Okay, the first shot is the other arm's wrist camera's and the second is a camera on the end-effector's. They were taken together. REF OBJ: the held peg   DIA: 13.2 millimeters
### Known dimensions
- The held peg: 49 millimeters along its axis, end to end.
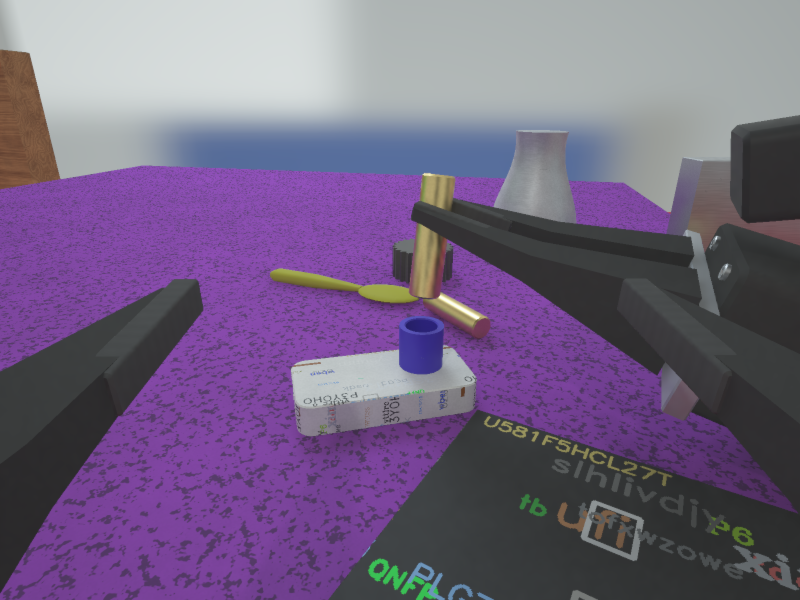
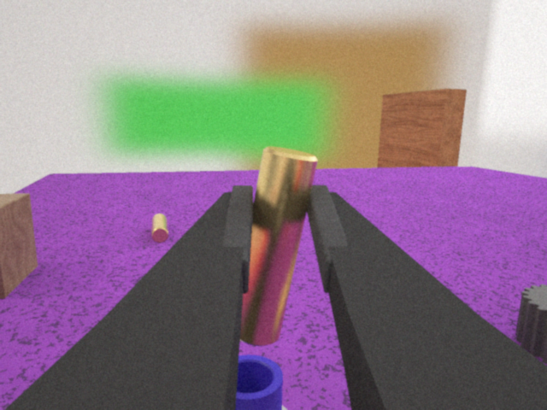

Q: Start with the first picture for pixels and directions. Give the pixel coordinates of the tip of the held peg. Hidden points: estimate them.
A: (424, 295)

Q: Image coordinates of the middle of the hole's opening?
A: (421, 325)

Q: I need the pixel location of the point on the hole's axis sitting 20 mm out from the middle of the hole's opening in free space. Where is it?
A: (422, 280)

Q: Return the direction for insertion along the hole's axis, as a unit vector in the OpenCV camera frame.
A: [-0.01, 0.93, 0.37]

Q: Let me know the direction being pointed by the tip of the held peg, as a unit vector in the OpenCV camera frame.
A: [-0.11, 0.96, 0.24]

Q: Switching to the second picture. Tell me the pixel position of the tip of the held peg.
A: (255, 332)

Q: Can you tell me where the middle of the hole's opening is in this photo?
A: (248, 375)

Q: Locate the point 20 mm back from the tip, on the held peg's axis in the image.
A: (268, 263)

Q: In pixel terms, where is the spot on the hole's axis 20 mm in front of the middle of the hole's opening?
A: (248, 307)

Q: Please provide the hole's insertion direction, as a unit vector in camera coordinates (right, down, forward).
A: [-0.02, 0.98, 0.21]

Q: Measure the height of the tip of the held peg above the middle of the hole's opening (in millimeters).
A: 12.6 mm

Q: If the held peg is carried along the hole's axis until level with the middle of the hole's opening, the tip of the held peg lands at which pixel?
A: (254, 375)

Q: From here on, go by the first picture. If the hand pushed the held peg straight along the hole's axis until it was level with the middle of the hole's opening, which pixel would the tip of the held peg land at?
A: (423, 323)

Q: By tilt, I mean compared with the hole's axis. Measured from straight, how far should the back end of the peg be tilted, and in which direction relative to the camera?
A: 8°, toward the camera

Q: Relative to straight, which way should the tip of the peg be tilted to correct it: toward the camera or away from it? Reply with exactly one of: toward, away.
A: away

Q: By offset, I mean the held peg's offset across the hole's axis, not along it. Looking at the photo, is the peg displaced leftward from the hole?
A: No

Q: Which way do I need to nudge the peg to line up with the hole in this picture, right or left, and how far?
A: Left, 0.7 mm

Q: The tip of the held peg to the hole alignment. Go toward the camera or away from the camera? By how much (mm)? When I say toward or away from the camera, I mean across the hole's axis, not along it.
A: toward, 1.6 mm

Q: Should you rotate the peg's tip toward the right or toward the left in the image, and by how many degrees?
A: Toward the right, 5°

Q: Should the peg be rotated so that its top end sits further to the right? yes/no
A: no

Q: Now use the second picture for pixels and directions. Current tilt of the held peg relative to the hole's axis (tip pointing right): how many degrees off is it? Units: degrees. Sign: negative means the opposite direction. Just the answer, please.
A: -9

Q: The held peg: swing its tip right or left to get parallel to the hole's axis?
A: right
